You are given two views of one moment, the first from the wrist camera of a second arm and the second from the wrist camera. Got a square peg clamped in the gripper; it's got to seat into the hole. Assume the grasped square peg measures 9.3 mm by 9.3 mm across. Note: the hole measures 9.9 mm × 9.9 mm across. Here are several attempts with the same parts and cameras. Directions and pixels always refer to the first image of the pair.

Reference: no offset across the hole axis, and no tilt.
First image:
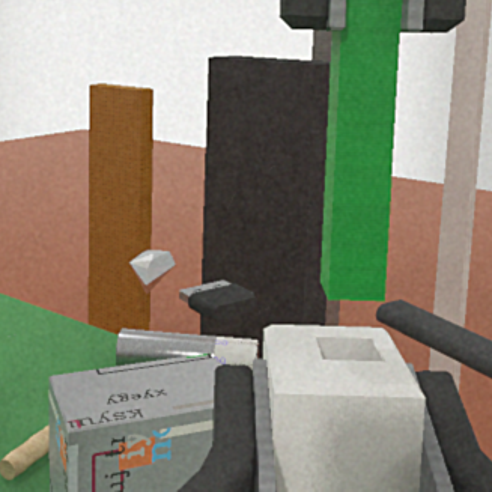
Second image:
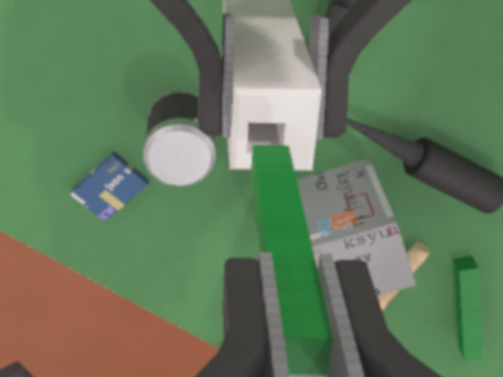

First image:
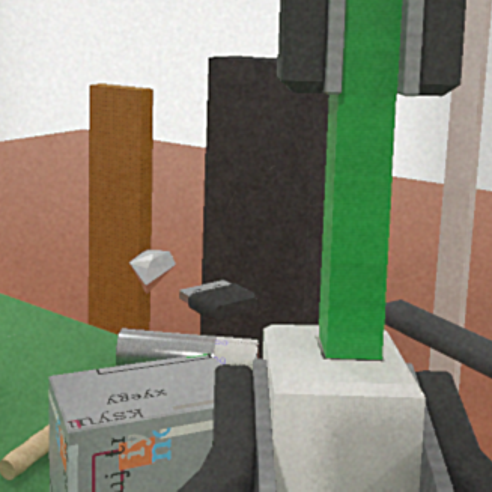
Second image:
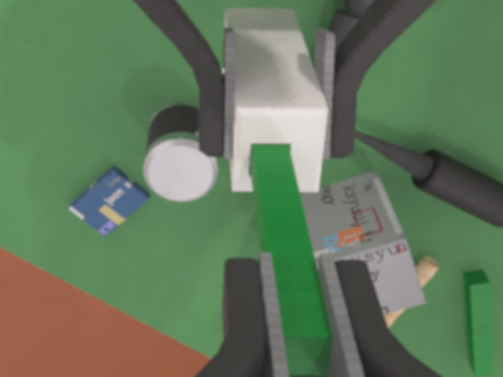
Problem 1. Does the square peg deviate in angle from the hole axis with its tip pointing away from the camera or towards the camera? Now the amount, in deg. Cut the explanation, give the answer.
0°
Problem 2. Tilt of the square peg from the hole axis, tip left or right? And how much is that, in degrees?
0°
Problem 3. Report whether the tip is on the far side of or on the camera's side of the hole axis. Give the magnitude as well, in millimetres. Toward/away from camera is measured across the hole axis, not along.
camera's side, 0.2 mm

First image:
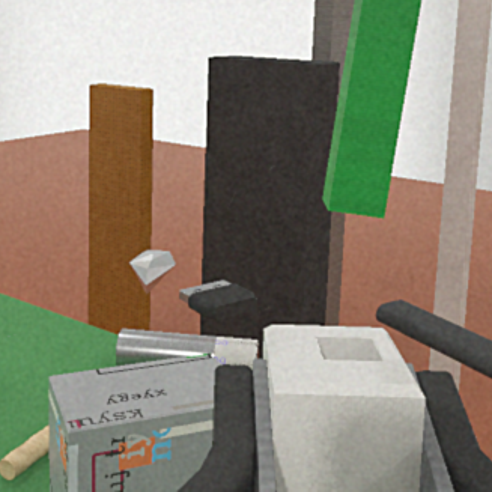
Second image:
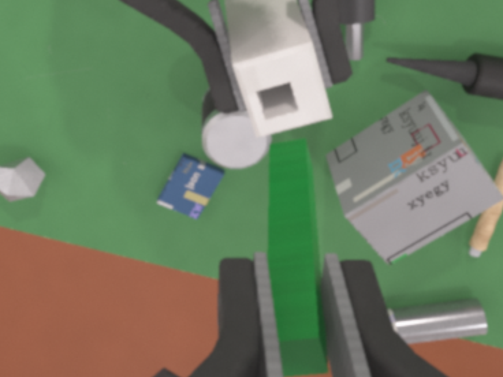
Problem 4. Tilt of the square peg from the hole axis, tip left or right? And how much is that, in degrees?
left, 6°
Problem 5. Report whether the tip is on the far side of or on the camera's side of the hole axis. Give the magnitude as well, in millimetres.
far side, 2.5 mm
